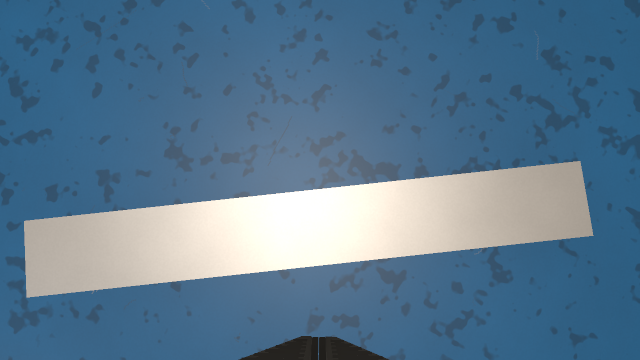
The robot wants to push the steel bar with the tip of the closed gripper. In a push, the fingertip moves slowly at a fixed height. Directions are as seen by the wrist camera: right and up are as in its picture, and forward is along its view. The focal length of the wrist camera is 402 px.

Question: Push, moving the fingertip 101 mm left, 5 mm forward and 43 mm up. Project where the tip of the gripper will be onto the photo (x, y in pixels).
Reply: (64, 228)

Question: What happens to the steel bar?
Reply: It slides, and turns clockwise by about 10° (seen from above).
